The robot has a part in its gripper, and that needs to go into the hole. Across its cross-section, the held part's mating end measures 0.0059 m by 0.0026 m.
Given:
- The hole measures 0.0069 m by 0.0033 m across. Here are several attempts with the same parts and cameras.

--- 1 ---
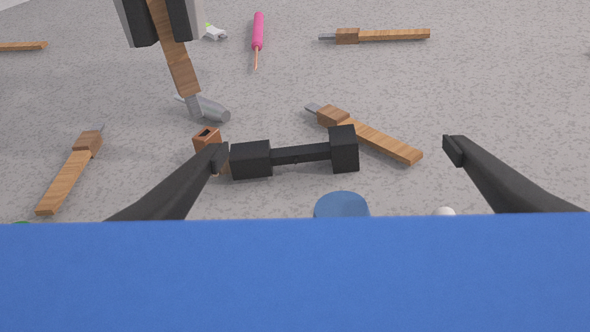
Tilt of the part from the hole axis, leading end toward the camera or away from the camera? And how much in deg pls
Toward, 8°
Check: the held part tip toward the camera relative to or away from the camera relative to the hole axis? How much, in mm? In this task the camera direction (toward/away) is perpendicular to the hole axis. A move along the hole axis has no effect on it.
Toward, 3.5 mm
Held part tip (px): (198, 117)
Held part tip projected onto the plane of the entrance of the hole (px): (204, 137)
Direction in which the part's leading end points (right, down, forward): [0.22, 0.85, 0.48]

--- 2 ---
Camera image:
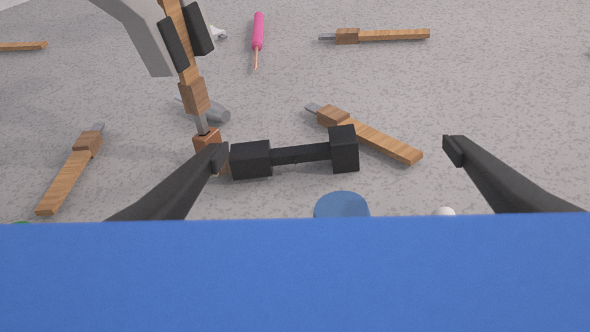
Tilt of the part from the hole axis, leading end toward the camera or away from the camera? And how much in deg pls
0°
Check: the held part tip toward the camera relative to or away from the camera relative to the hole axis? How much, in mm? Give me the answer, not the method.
0.0 mm
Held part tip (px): (204, 132)
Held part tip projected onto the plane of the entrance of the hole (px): (205, 133)
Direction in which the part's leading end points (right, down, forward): [0.12, 0.79, 0.60]
